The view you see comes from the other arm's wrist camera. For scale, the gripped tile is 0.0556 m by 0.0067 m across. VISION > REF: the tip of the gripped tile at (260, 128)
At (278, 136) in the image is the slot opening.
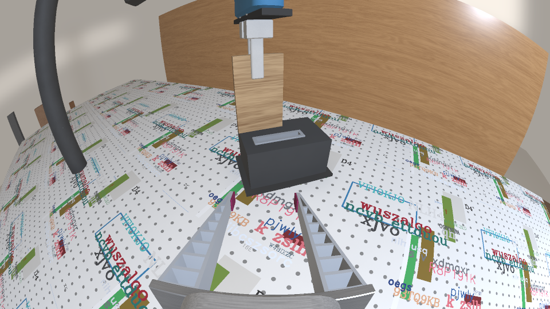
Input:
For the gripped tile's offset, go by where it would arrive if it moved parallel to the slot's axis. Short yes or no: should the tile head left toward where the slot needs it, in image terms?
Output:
No

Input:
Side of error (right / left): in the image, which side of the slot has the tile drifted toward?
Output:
Left

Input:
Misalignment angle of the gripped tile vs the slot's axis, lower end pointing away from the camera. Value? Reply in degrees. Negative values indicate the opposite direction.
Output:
0

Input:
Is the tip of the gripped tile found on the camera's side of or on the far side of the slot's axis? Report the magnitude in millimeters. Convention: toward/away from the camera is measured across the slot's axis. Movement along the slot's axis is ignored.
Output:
Hard to tell from this view: probably between 2.0 mm to the camera's side and 9.0 mm to the far side. A closer look or another angle would help.

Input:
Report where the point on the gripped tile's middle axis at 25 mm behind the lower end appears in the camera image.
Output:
(259, 109)

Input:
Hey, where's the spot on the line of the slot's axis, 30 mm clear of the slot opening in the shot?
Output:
(279, 114)

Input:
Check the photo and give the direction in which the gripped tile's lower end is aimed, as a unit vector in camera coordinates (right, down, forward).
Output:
[0.00, 0.81, 0.58]

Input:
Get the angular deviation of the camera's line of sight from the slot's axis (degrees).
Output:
60°

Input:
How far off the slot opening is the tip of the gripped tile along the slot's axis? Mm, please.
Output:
10.6 mm

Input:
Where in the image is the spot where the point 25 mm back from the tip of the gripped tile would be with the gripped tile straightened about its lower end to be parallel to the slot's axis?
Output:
(259, 109)

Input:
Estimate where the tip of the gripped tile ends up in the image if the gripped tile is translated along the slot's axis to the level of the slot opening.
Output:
(260, 135)
